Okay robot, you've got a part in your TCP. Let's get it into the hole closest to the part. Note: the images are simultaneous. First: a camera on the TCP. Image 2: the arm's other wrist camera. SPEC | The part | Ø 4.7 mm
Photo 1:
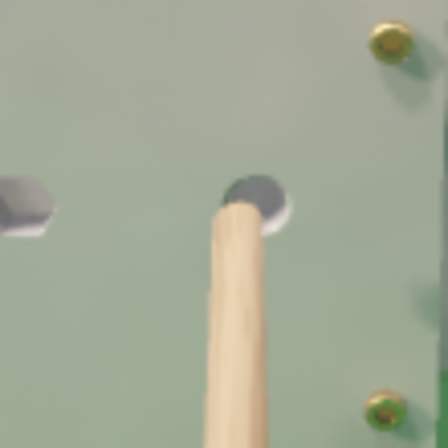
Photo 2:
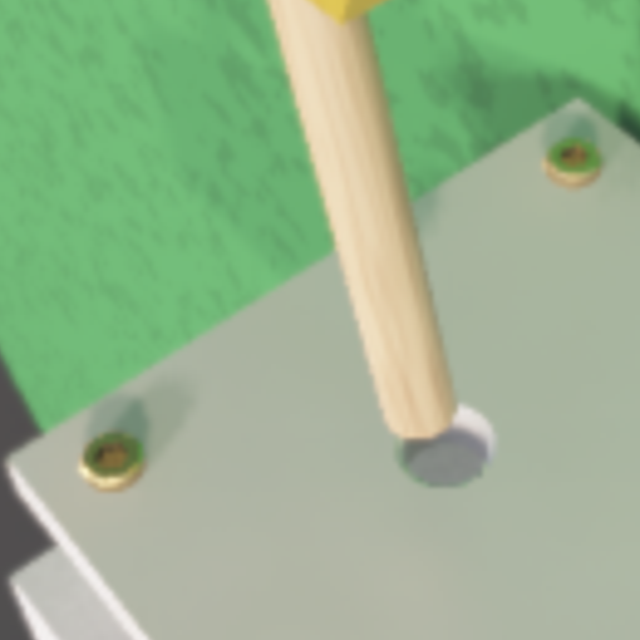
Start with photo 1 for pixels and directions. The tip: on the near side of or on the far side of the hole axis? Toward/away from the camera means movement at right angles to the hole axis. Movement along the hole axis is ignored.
Near side
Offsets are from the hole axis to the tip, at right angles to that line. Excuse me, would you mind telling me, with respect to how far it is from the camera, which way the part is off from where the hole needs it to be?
Too near the camera
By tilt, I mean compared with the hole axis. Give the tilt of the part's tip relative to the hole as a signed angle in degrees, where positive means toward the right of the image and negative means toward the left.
-5.6°
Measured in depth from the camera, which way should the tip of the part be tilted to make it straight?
Toward the camera
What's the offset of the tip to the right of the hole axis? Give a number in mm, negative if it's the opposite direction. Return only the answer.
-1.5
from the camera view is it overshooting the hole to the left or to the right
to the left
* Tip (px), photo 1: (238, 223)
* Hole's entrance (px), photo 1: (256, 205)
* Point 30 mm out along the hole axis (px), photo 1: (219, 402)
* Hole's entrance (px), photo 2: (444, 445)
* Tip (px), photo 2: (421, 413)
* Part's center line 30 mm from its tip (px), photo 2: (332, 60)
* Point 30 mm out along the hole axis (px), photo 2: (424, 139)
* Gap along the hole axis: 7.2 mm
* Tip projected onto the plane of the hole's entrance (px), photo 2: (426, 474)
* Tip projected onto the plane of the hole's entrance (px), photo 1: (246, 184)
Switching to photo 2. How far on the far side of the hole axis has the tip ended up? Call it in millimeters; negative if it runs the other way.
-2.3
